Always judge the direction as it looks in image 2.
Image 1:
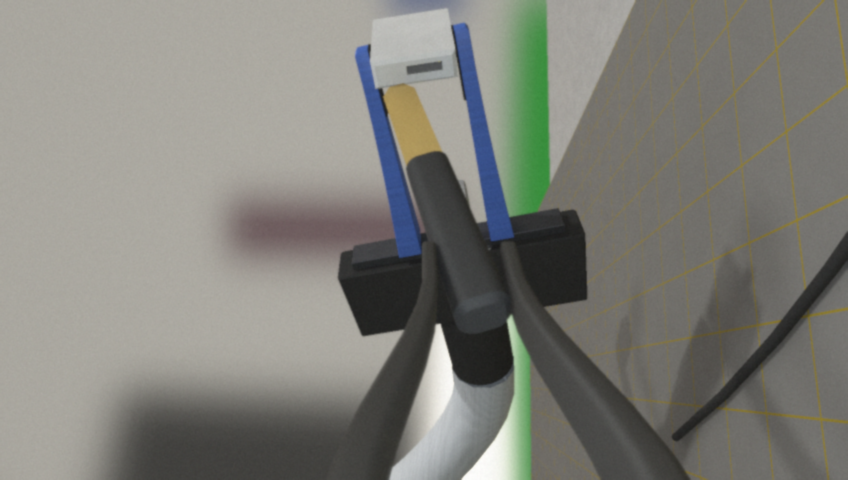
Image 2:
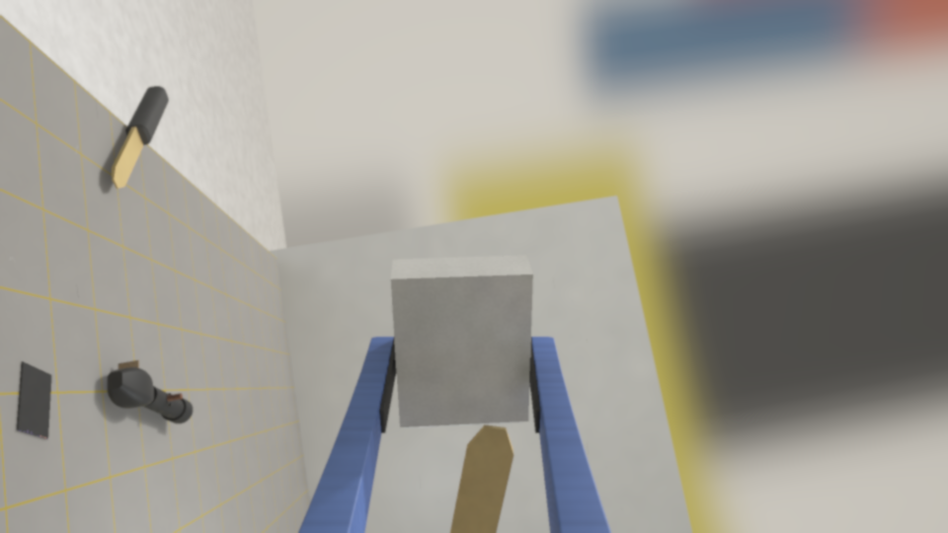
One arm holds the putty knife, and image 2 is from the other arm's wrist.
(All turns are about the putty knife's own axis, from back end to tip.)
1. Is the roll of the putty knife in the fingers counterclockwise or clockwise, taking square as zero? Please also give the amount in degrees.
clockwise, 12°
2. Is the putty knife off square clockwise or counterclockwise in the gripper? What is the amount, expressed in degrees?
clockwise, 12°
